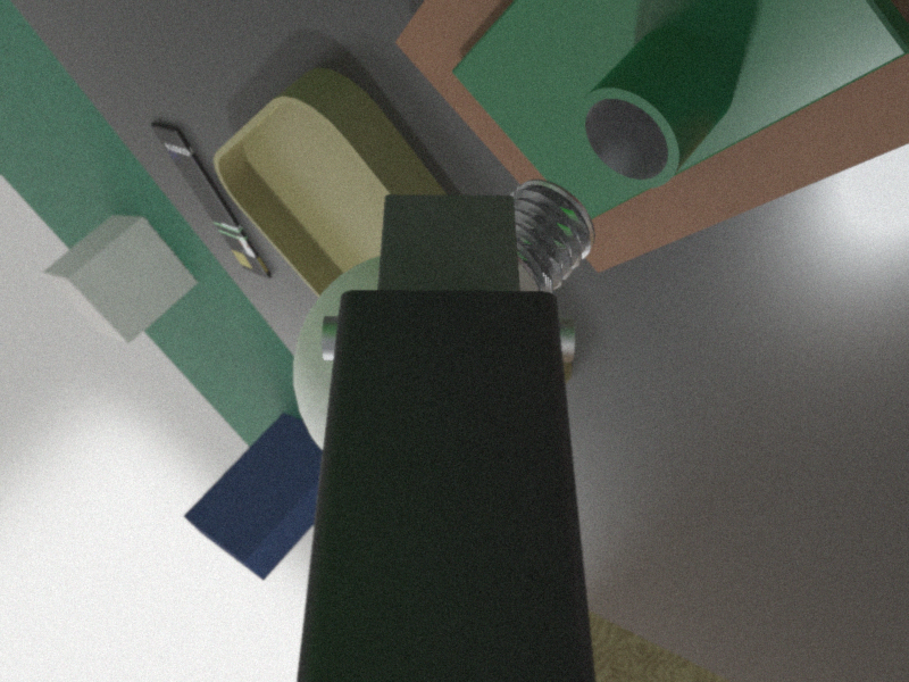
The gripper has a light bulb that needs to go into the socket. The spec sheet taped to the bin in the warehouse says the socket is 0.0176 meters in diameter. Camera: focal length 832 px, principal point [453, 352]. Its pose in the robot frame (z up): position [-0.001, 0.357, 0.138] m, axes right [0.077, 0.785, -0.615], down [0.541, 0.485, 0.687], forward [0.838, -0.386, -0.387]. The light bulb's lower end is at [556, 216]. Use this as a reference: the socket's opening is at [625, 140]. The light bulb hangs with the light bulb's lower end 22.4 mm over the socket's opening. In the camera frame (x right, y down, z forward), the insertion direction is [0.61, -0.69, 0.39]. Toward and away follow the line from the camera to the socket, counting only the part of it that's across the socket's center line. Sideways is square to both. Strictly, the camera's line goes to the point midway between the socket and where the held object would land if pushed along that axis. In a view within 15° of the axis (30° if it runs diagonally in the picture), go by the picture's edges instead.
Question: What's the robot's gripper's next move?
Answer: It's lined up and straight, so slide it straight in.
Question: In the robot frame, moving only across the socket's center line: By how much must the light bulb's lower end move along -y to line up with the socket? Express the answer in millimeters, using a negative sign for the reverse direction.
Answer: 0.0
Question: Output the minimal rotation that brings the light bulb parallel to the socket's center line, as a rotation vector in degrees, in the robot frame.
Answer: [0, 0, 0]
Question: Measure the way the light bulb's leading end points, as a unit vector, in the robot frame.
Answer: [0.00, 0.00, -1.00]
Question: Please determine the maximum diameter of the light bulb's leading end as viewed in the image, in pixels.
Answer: 88
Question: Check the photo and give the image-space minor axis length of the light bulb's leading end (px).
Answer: 51
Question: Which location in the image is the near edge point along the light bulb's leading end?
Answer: [574, 196]
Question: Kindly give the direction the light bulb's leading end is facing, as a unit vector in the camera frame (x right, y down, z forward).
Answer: [0.62, -0.69, 0.39]
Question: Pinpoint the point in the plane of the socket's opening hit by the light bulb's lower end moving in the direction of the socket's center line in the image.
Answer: [625, 140]
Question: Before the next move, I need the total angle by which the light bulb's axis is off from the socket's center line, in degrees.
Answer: 0.1
